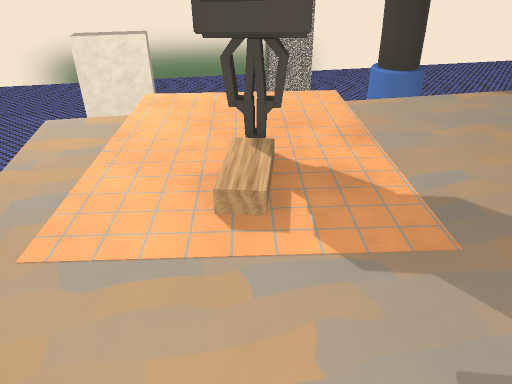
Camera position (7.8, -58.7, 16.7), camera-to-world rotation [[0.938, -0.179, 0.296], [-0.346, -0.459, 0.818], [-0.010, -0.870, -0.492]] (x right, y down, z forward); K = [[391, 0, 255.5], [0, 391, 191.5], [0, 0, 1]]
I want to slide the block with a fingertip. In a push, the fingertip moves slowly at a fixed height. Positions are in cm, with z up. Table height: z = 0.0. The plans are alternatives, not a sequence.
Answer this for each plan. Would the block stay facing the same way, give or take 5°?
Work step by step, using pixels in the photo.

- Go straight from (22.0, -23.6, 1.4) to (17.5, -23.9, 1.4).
Center of mass: (247, 171)
Path: (269, 140) to (228, 147)
Looking along the push, its line passes 5.2 cm right of the center of mass.
Pushing on the right turns it counterclockwise.
Answer: No

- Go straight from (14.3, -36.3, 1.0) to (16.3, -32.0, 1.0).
Center of mass: (247, 171)
Path: (235, 223) to (243, 191)
The line of the push goes through the center of mass.
That leaves almost no lever to turn it.
Answer: Yes

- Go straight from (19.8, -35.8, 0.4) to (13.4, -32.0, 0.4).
Center of mass: (247, 171)
Path: (301, 211) to (208, 203)
Looking along the push, its line passes 4.7 cm left of the center of mass.
Pushing on the left turns it clockwise.
Answer: No

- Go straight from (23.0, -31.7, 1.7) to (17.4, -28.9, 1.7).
Center of mass: (247, 171)
Path: (314, 168) to (243, 165)
The line of the push goes through the center of mass.
That leaves almost no lever to turn it.
Answer: Yes

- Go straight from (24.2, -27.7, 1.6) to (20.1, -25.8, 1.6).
Center of mass: (247, 171)
Path: (306, 150) to (258, 149)
Looking along the push, its line passes 4.0 cm right of the center of mass.
Pushing on the right turns it counterclockwise.
Answer: No
